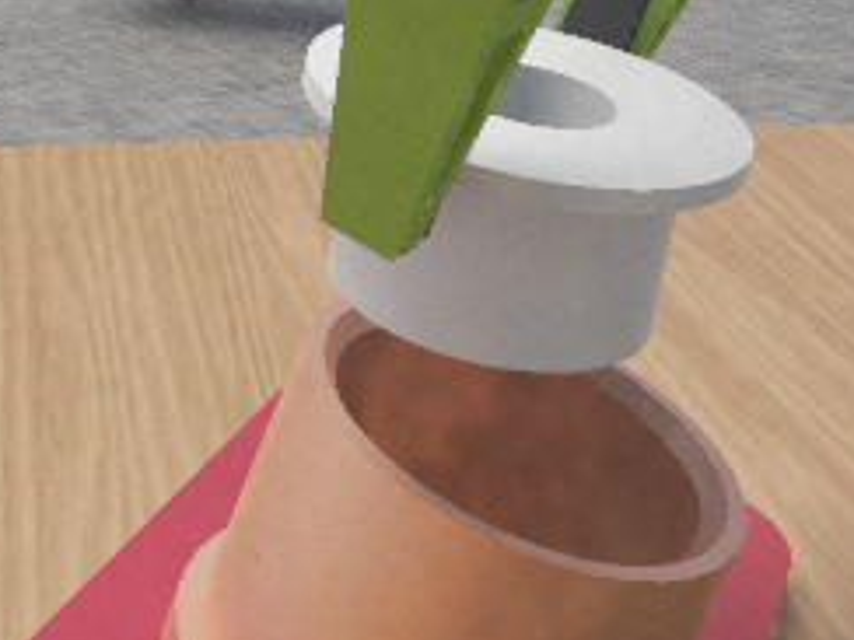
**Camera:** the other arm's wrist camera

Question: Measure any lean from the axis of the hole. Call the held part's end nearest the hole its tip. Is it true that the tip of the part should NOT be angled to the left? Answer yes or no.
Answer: no
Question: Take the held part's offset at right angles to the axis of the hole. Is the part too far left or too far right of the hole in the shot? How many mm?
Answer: Left, 7.1 mm
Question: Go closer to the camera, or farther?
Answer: Closer.
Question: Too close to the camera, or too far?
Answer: Too far.
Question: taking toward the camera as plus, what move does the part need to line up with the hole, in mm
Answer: +2.6 mm
